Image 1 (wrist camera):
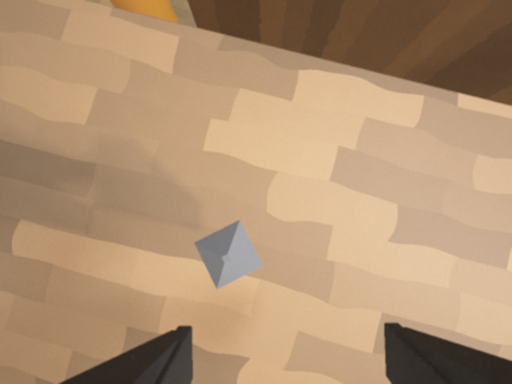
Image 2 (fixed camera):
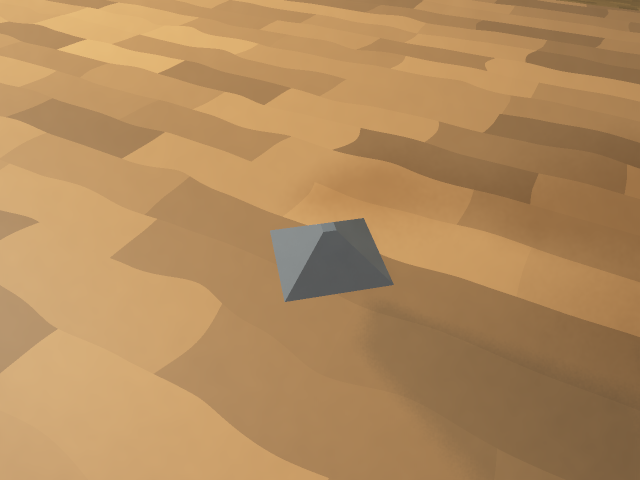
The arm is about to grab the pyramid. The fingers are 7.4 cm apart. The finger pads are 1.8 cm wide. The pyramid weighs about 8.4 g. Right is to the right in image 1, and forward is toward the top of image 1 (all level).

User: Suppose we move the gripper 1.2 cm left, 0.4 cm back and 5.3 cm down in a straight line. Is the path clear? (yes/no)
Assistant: yes
